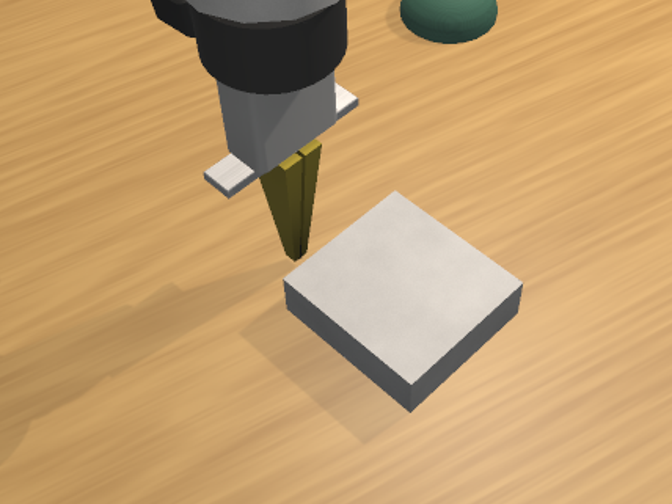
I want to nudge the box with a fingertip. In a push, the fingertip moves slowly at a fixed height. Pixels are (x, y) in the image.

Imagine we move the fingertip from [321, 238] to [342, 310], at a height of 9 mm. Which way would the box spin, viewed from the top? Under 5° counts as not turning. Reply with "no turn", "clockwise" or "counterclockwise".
counterclockwise

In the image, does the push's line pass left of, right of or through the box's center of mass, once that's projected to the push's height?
Left of it

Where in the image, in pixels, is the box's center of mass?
[402, 296]
